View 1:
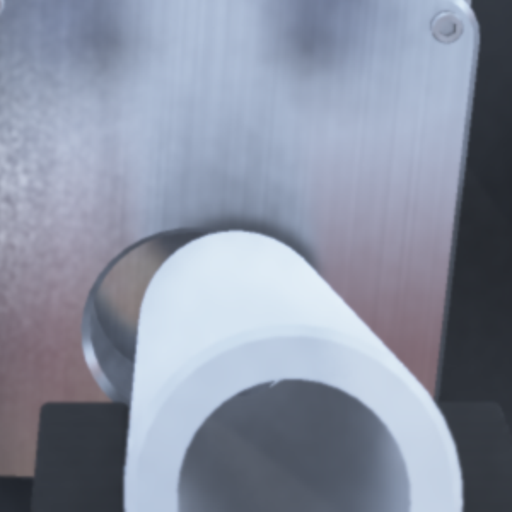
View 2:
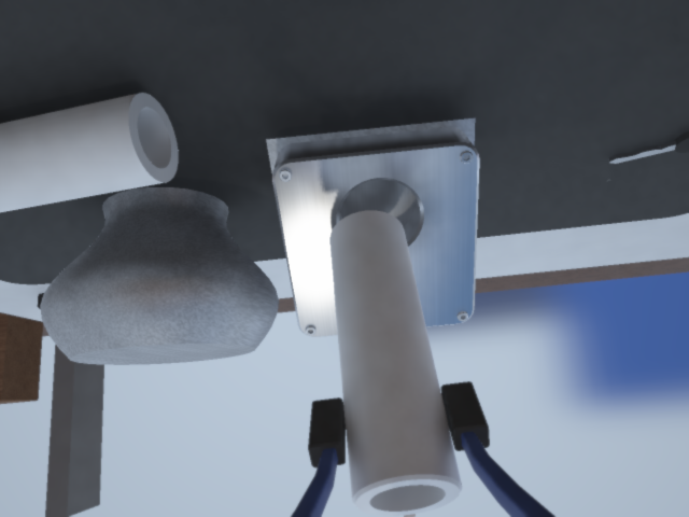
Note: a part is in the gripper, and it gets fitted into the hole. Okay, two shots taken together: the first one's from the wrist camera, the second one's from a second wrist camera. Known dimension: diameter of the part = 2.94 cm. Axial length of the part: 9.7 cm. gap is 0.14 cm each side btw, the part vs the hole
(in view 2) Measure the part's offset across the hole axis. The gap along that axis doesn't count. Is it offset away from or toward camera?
Away

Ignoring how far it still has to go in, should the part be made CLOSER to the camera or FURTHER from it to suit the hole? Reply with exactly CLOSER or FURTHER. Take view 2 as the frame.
CLOSER

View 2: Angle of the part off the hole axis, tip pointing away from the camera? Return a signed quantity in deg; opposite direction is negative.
-18

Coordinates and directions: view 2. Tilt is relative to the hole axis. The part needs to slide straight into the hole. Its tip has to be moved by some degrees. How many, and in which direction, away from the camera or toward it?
18 degrees, away from the camera.

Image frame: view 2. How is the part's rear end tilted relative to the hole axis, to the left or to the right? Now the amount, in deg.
0°
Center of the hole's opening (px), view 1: [192, 331]
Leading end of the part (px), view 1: [235, 328]
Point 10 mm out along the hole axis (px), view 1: [194, 361]
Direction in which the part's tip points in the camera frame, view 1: [0.02, 0.05, 1.00]
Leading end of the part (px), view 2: [367, 238]
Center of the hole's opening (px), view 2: [380, 219]
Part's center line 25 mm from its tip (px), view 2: [374, 288]
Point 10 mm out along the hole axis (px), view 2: [382, 230]
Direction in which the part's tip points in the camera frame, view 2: [-0.08, -0.73, 0.67]
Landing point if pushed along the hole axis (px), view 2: [365, 230]
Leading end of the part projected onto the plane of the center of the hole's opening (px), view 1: [233, 308]
